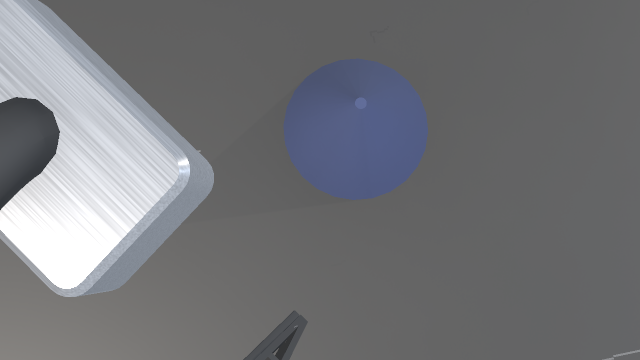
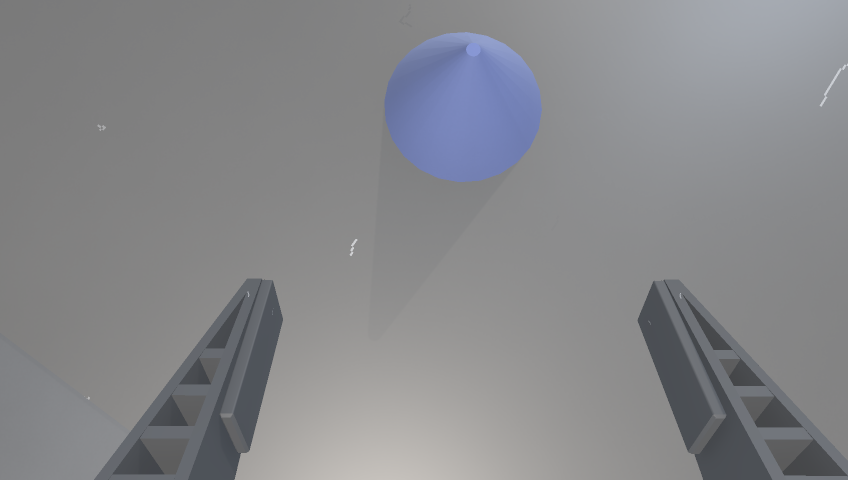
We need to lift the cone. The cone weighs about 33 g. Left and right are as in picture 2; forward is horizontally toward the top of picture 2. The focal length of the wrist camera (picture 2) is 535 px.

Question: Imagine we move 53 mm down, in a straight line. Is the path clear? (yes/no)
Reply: yes

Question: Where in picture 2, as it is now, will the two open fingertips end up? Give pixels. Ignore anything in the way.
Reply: (322, 305) and (576, 306)

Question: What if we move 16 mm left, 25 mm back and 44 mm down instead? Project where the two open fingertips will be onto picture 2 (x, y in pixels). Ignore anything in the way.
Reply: (261, 390) and (535, 391)

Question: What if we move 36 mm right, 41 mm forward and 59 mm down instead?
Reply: (434, 184) and (671, 185)
